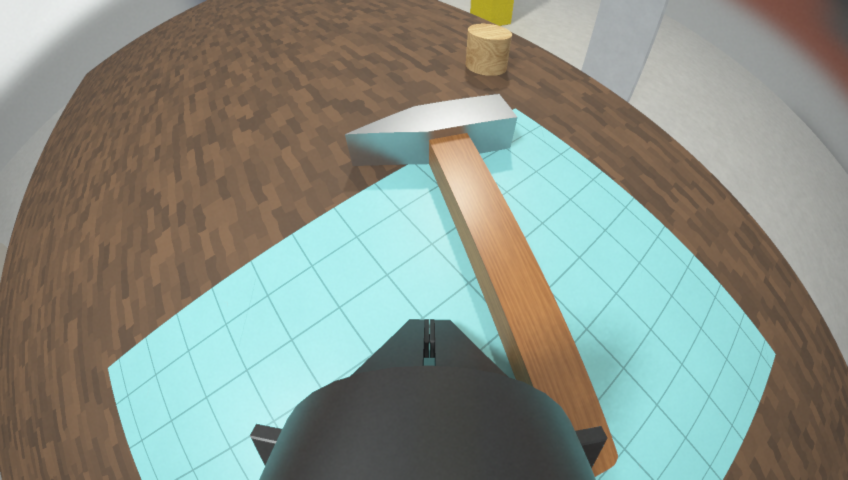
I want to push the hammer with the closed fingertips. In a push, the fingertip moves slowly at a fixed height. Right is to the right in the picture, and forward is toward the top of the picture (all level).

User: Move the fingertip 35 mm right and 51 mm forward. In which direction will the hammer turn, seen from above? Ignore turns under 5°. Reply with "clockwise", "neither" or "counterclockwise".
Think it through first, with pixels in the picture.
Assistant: The push goes from [429, 326] to [493, 233].
In the picture, it goes mostly up.
The center of mass is at [451, 142].
The push's line passes right of the center of mass.
Pushing up, right of the center of mass, turns it counterclockwise.
Answer: counterclockwise
